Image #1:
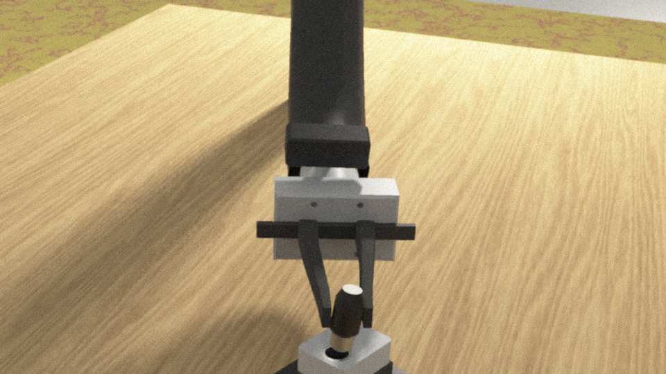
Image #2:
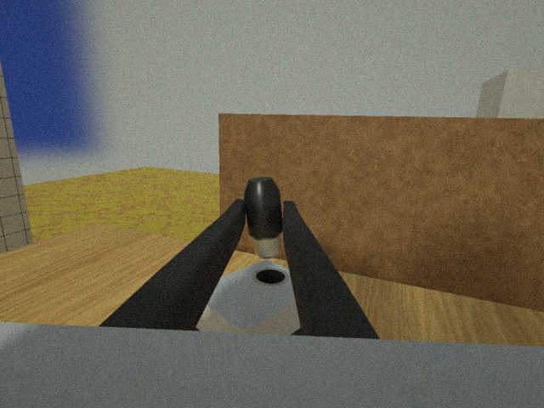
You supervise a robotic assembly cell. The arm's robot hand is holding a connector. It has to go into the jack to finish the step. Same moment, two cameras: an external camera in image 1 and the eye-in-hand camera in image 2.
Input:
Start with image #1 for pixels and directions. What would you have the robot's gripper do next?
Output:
Tilt the connector's rear end 7° left, pivoting on its bottom. Shift the connector 2.2 mm left and 7.7 mm farther from the camera. Then push it straight in.
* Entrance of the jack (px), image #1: (336, 352)
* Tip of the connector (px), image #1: (340, 347)
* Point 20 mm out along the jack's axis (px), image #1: (338, 326)
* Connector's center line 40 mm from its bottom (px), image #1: (351, 293)
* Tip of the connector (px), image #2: (268, 254)
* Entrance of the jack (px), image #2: (270, 276)
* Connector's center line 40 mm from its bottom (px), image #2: (260, 184)
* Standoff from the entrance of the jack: 9.1 mm
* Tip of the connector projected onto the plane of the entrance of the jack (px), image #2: (268, 269)
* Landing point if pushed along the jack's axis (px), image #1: (339, 359)
